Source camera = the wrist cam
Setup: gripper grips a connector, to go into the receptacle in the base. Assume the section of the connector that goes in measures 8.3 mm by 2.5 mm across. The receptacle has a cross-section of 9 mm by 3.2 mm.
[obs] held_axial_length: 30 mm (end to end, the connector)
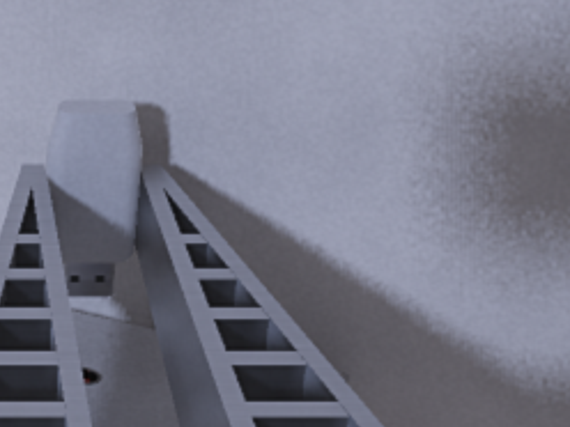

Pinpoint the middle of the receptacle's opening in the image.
(68, 371)
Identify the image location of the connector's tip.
(85, 293)
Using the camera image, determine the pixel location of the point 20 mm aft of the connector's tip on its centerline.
(92, 172)
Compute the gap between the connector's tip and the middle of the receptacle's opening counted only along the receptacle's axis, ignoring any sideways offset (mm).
9
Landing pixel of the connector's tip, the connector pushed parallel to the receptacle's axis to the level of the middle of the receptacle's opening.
(81, 347)
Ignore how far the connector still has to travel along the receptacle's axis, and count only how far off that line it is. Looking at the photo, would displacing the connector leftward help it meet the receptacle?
Yes
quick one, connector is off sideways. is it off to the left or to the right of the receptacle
to the right
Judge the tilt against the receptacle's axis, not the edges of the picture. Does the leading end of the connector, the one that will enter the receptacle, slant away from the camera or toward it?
away
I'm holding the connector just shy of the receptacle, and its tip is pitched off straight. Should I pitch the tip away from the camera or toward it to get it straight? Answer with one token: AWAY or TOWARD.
TOWARD
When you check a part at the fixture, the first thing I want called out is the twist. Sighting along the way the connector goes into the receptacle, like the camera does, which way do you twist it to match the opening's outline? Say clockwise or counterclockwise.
clockwise
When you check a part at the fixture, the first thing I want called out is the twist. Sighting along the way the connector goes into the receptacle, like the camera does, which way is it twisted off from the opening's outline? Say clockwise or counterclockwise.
counterclockwise
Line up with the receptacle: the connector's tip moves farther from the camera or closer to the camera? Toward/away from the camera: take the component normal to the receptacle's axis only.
Closer
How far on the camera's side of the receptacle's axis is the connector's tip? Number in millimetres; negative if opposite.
-7
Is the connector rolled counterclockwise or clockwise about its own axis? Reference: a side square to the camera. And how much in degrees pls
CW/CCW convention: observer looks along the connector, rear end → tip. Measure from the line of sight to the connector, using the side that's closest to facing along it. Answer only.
8 degrees counterclockwise
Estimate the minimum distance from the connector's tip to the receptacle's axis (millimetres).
7
